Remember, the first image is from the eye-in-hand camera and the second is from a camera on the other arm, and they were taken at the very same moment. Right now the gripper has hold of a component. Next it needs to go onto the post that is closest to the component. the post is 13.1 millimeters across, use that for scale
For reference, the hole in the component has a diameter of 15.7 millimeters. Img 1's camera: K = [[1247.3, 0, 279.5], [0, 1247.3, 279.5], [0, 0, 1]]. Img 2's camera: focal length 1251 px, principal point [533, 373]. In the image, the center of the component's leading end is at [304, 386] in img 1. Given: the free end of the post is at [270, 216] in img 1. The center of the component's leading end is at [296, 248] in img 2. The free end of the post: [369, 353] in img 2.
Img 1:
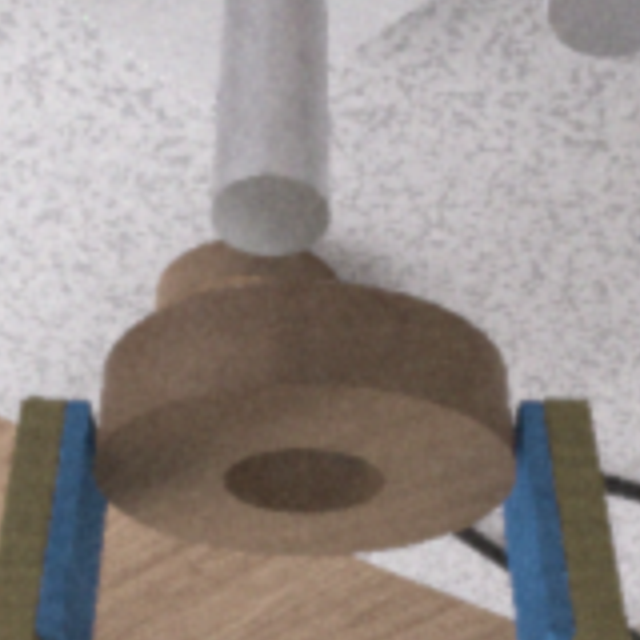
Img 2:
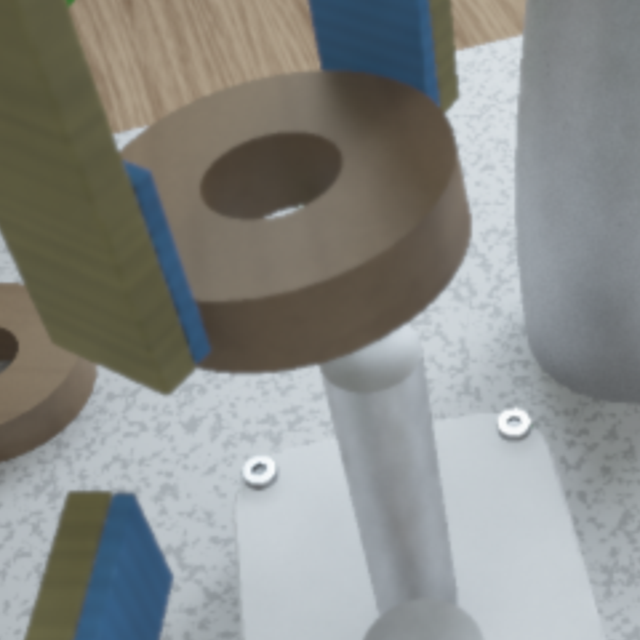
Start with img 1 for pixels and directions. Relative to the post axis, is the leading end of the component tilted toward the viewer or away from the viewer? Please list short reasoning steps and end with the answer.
If it were straight, the component would be seen about 56° from end-on
It's seen about 62° from end-on
Its tail end leans 62 - 56 = 6° away from the viewer, so its leading end points toward the viewer
Answer: Toward

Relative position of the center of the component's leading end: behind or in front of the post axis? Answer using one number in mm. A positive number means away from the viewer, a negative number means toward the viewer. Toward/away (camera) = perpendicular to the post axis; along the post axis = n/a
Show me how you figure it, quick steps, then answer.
Img 1: leading end at [304, 386], post at [270, 216]
Img 2: leading end at [296, 248], post at [369, 353]
Let g be the gap along the axis, d the offset away from img 1's camera, and s the offset to the right in img 1
s ≈ 3.7 mm
In img 1 it looks 17.0 mm out along the axis: 0.74 g + 0.67 d - 0.01 s = 17.0
In img 2 it looks -5.9 mm across the axis (right is positive): -0.73 d - 0.69 s = -5.9
Solving: g = 18.9 mm, d = 4.6 mm
Answer: +4.6

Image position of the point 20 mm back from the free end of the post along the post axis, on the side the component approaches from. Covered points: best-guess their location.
[267, 368]

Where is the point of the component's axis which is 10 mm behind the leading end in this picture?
[304, 478]

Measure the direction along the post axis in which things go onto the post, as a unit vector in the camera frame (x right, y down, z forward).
[0.01, -0.78, 0.63]

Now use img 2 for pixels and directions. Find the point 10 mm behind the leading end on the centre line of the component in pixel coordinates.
[272, 177]

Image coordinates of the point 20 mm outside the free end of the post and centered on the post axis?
[347, 235]

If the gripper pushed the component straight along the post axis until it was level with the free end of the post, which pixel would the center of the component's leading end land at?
[322, 359]

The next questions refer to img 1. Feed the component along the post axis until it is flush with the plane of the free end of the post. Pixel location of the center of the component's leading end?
[304, 244]

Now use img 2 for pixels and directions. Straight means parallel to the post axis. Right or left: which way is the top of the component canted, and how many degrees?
Left, 4 degrees

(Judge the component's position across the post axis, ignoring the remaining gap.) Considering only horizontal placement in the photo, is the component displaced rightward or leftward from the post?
It's displaced leftward.
